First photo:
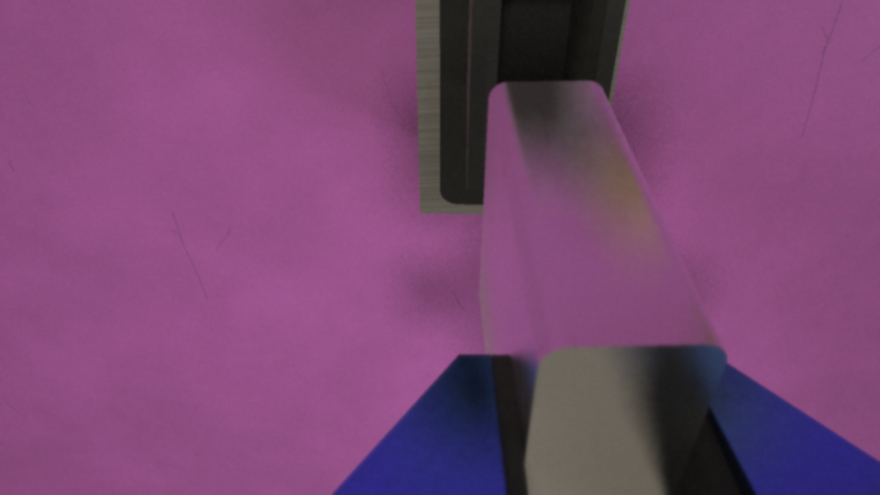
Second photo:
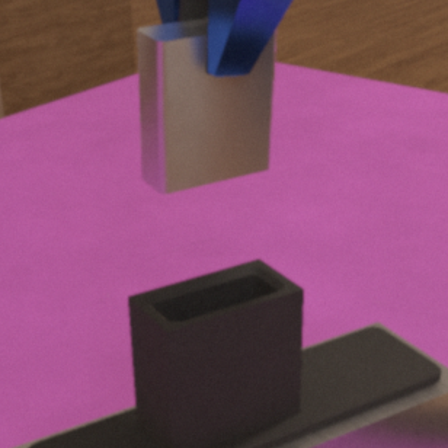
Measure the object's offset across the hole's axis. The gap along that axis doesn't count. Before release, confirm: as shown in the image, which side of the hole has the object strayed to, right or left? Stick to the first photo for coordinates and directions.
Left
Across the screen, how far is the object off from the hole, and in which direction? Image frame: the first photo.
3.8 mm to the left
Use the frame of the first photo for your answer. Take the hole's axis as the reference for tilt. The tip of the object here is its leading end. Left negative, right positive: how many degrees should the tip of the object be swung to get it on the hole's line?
3°
